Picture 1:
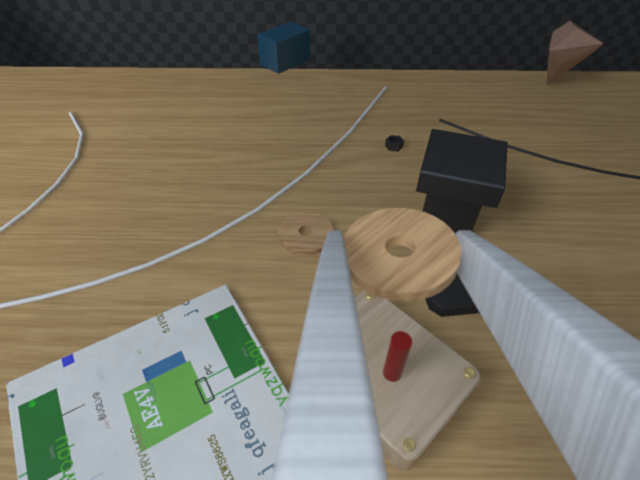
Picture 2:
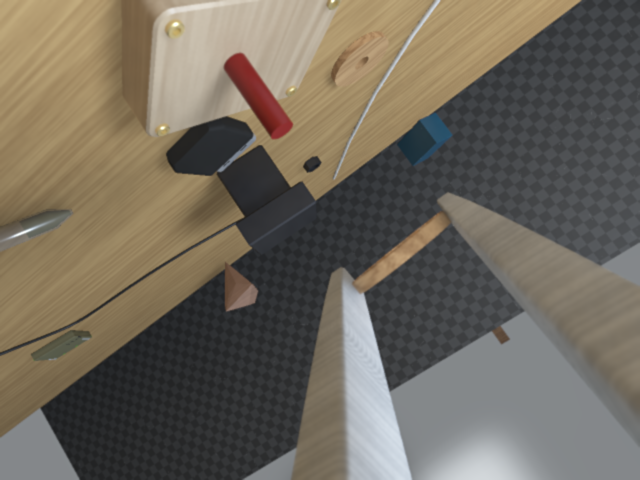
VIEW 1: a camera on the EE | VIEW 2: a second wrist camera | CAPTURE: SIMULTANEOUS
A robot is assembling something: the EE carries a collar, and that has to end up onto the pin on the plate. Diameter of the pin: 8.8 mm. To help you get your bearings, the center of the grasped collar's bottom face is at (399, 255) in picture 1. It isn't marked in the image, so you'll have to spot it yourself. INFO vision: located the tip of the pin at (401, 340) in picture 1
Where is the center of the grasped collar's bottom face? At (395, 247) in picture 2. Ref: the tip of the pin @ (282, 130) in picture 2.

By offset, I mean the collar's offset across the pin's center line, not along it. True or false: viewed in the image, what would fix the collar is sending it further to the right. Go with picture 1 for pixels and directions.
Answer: True
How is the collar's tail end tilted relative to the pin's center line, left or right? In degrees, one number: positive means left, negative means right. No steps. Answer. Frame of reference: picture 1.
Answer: +4.7
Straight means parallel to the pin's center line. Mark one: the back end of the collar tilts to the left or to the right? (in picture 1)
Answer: left
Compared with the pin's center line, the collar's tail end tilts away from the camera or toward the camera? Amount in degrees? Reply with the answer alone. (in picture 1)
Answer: away, 0.5°
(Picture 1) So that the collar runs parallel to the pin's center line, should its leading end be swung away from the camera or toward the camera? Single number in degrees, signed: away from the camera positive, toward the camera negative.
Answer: +0.5
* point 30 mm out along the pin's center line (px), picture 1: (413, 298)
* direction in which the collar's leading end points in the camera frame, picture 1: [0.07, 0.69, 0.72]
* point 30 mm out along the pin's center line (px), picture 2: (332, 203)
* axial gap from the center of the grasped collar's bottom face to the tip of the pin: 5.31 cm
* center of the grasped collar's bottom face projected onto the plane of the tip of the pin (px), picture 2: (301, 114)
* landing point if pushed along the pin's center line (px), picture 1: (380, 340)
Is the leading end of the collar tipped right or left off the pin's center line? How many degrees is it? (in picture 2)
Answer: left, 4.5°
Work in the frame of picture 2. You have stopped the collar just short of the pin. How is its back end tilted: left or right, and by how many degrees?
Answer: Right, 4.5°
